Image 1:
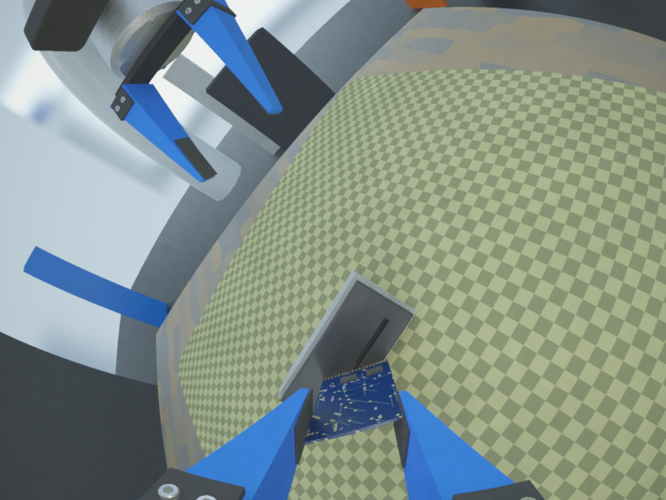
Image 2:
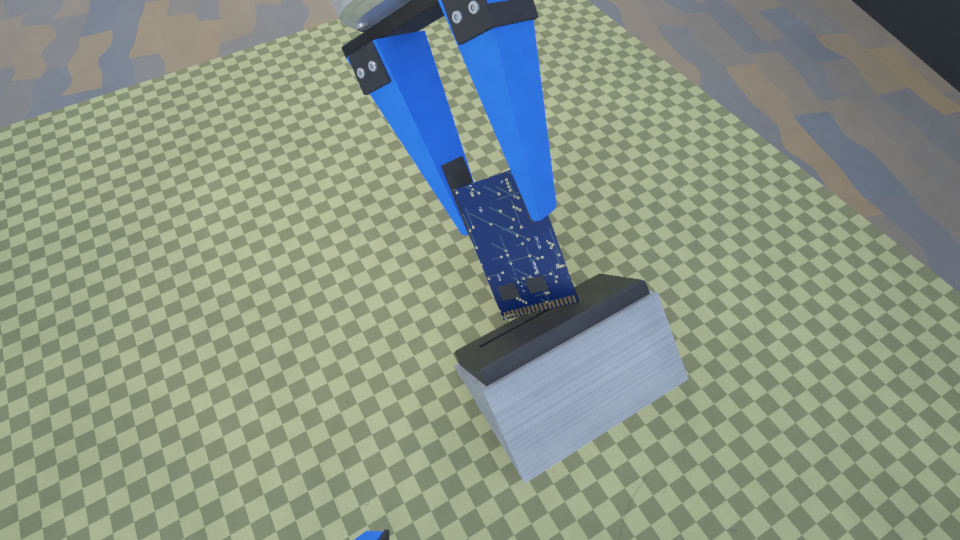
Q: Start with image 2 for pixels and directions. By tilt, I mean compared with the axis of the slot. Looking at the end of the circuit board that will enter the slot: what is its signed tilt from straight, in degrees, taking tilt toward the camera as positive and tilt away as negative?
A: -3°
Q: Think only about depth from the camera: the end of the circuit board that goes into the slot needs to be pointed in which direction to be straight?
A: Toward the camera
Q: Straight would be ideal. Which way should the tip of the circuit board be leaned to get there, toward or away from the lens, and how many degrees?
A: Toward the lens, 3°
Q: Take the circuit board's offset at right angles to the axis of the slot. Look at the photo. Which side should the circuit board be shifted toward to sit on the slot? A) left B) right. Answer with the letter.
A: A
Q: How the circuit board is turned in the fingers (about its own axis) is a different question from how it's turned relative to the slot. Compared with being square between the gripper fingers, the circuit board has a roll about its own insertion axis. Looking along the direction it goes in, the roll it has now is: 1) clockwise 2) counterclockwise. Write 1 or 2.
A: 2
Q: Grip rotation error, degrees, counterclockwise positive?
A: +20°
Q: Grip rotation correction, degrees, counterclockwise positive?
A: -20°
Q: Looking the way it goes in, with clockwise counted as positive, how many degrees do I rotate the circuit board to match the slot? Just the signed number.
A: -39
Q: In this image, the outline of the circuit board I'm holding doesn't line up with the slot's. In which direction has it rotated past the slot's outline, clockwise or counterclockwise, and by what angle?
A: Clockwise, 39°.
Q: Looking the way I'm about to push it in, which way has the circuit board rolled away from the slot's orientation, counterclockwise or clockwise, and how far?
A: Clockwise, 39°.
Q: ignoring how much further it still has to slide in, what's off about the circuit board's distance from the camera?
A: it's too far
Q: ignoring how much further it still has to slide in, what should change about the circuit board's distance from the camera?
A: make it closer
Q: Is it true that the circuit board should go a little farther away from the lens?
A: No
